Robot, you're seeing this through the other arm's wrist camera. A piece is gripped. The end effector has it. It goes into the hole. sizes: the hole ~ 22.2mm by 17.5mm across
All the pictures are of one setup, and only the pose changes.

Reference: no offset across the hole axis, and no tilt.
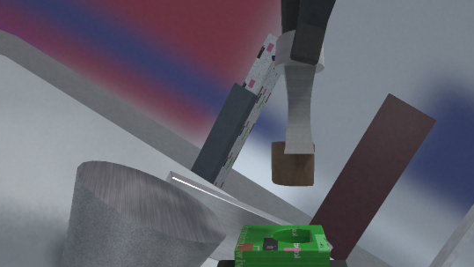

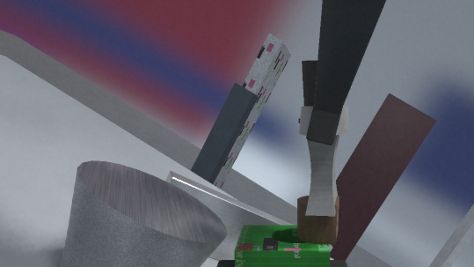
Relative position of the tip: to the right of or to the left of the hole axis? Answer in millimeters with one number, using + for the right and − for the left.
+11.2
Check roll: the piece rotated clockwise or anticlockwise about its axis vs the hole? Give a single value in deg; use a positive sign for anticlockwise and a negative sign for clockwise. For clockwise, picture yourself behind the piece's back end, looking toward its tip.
-10
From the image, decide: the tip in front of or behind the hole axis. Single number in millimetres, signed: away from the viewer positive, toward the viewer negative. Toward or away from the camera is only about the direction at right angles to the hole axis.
-2.5
